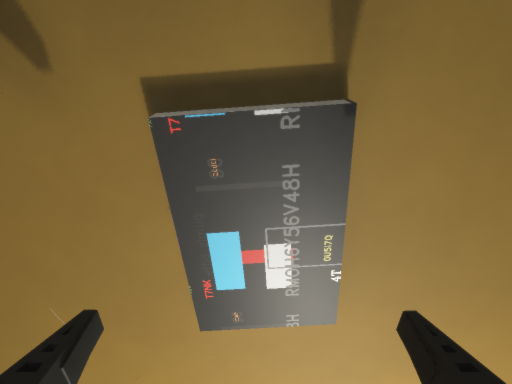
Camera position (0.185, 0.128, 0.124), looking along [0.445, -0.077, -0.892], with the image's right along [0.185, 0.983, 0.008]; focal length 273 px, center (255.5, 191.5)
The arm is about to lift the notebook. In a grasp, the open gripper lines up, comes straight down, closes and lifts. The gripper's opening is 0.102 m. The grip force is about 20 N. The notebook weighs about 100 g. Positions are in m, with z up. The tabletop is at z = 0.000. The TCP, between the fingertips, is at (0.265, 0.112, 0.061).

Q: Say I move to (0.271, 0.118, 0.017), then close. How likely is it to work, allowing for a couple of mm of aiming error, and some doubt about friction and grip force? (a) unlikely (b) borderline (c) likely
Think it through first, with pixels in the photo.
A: Open fingertips: (163, 248) and (369, 249)
Their height above the table: 0.017 m
Way in: clear.
Between the pads: nothing. They close 0.005 m short of it.
Answer: a
